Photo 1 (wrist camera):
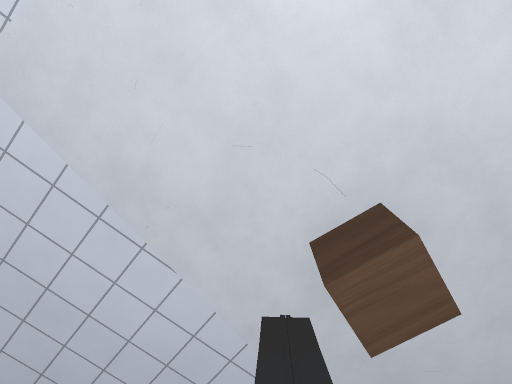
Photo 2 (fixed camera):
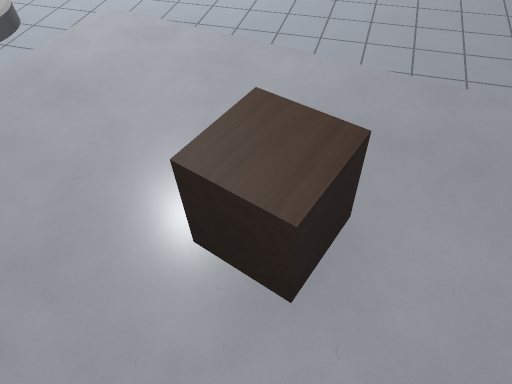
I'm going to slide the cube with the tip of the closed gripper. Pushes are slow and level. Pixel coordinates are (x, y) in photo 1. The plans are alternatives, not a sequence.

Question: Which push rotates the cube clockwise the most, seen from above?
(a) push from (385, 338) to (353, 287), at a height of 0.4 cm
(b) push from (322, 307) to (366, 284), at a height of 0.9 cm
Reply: (a)

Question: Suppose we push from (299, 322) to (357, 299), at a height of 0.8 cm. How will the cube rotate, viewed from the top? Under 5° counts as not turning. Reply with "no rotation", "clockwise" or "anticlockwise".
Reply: anticlockwise

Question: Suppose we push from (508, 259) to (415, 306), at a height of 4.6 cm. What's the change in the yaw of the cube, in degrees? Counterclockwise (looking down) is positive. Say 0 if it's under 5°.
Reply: -29

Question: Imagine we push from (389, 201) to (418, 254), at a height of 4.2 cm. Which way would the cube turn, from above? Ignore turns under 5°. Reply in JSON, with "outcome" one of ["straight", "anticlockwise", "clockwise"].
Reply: {"outcome": "clockwise"}

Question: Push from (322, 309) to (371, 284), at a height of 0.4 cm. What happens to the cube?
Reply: It slides, and turns counterclockwise by about 35° (seen from above).

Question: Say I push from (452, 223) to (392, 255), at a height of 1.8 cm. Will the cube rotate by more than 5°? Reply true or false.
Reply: false

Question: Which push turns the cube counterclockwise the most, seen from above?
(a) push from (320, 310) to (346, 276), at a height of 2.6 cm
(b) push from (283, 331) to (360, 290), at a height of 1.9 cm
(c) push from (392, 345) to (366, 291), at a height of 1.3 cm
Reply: (b)

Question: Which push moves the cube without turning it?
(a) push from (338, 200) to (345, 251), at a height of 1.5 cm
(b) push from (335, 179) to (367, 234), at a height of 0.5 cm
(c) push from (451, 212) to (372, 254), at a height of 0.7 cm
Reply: (c)
